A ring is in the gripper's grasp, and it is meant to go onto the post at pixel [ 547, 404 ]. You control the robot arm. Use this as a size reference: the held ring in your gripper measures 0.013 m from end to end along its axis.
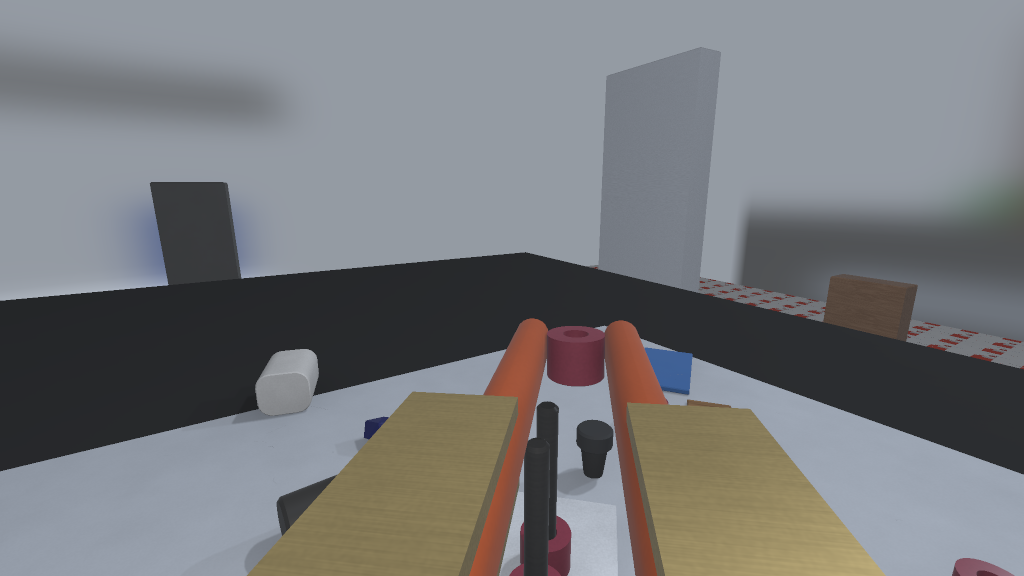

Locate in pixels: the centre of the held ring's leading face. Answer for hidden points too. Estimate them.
[575, 375]

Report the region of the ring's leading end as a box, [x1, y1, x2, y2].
[547, 365, 604, 386]

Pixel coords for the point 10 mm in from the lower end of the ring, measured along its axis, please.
[575, 344]

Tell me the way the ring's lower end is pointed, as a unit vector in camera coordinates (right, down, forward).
[0.02, 0.98, 0.19]

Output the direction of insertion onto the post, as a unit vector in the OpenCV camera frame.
[0.00, 0.97, 0.23]

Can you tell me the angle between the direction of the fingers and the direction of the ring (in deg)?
90

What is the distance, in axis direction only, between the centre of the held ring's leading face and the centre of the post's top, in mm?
11.0

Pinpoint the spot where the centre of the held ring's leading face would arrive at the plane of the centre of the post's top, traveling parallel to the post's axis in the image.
[574, 408]

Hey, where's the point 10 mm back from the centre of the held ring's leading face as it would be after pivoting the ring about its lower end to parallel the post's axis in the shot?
[576, 344]

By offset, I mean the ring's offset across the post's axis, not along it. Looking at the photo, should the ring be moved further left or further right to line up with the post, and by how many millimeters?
Further left, 8.4 mm

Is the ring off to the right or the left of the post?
It's off to the right.

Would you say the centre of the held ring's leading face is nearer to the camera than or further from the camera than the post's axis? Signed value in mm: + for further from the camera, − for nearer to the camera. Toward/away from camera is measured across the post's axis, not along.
-1.1

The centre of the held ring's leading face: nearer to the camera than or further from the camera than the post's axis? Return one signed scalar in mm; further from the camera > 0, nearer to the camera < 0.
-1.1

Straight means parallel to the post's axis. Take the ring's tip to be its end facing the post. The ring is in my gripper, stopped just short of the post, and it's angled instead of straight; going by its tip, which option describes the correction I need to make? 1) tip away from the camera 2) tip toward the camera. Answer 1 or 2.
1
